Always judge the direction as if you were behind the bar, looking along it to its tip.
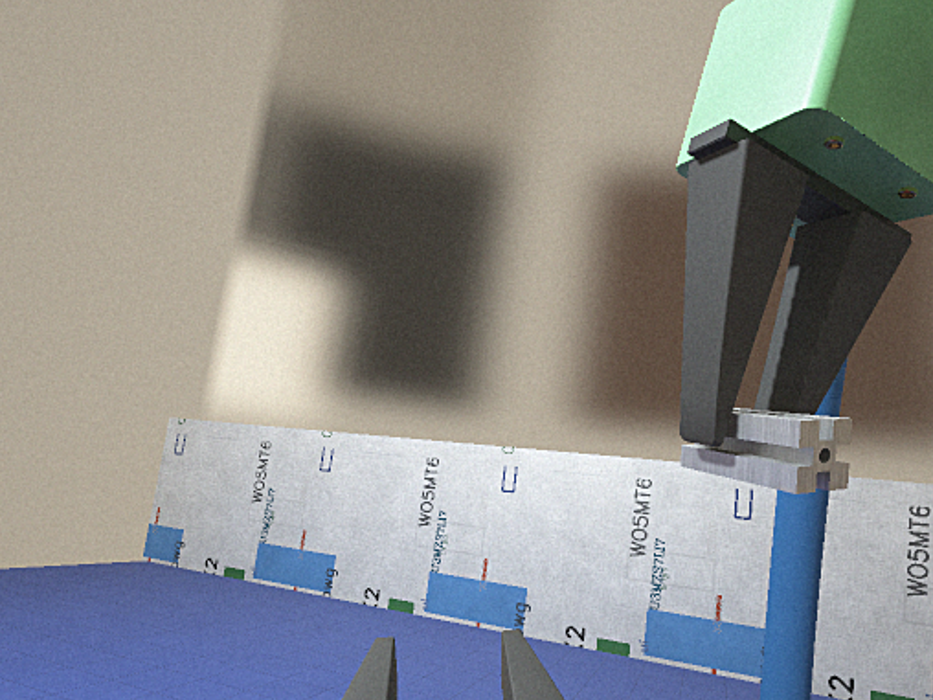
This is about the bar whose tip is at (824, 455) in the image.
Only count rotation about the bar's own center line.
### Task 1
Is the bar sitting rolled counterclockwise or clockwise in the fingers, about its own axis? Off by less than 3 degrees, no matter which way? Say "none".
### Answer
Clockwise
